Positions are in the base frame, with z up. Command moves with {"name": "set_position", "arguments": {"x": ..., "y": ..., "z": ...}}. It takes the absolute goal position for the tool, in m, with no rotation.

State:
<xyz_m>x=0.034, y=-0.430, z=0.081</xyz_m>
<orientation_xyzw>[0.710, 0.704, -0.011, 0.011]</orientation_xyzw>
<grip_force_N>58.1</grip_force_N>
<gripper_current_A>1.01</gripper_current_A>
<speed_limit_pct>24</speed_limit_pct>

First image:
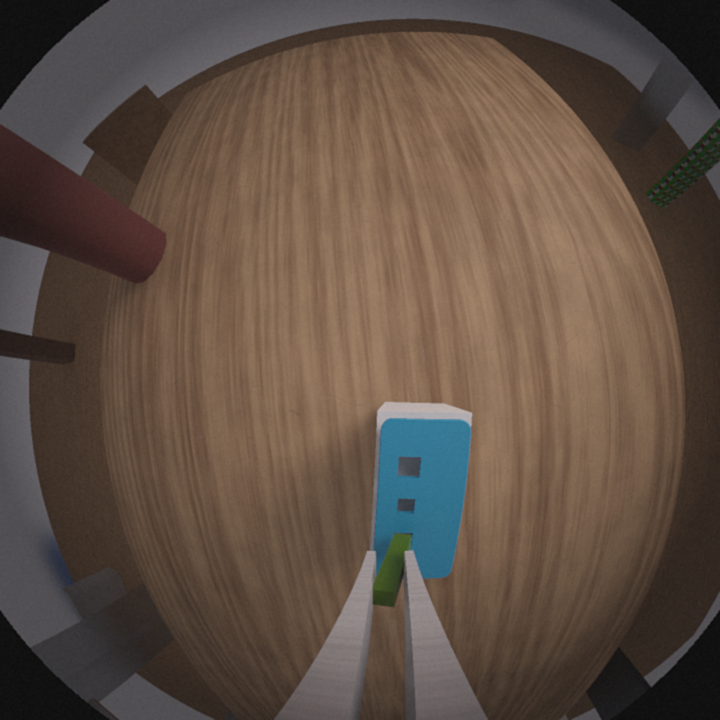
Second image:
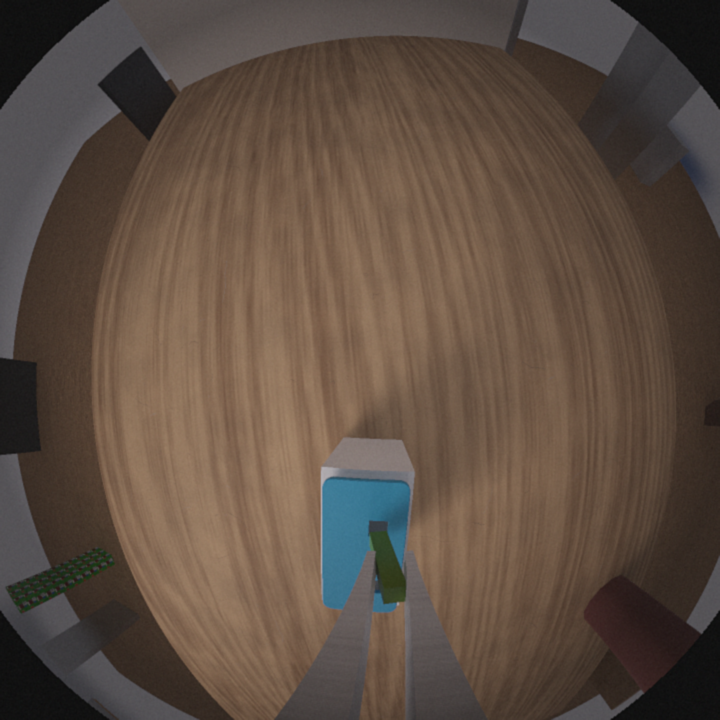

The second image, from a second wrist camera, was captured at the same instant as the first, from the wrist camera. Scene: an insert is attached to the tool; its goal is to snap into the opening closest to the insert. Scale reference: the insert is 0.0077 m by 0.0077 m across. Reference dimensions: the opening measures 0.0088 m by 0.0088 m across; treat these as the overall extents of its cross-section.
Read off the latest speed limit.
24%
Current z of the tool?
0.081
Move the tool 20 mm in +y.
{"name": "set_position", "arguments": {"x": 0.034, "y": -0.410, "z": 0.081}}
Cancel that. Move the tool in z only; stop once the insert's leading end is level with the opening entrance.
{"name": "set_position", "arguments": {"x": 0.034, "y": -0.430, "z": 0.076}}
